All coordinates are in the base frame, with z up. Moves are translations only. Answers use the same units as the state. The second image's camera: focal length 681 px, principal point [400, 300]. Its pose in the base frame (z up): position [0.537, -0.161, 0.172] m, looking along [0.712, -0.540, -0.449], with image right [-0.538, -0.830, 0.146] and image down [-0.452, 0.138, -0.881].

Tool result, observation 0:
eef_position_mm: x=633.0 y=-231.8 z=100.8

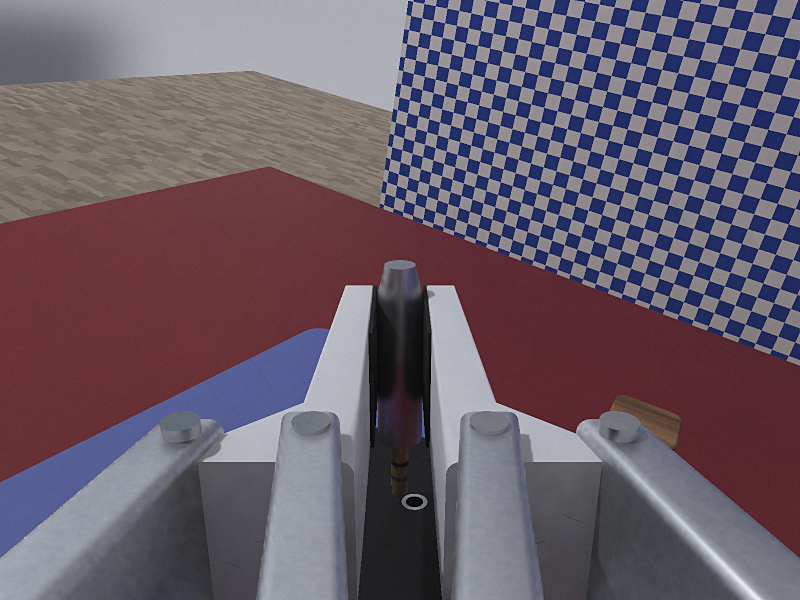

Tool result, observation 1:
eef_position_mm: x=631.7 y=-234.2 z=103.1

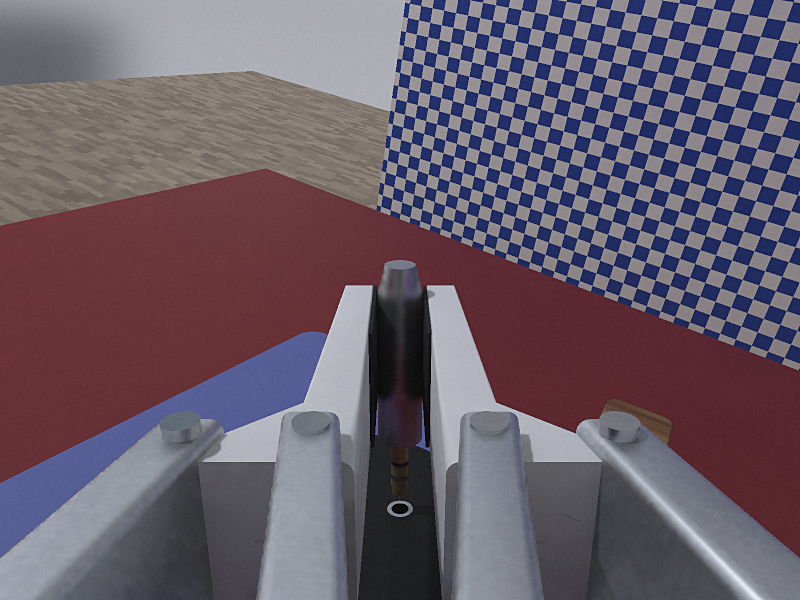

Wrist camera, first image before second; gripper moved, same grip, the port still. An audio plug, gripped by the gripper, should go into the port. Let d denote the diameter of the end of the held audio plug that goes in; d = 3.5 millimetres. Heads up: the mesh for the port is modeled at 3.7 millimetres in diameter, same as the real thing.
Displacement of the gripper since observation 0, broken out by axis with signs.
x=-1.3 y=-2.4 z=2.3

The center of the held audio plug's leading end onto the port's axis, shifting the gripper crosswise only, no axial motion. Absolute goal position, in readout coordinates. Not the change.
x=631.7 y=-234.2 z=103.1

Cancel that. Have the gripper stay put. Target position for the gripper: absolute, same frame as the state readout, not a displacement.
x=631.7 y=-234.2 z=103.1
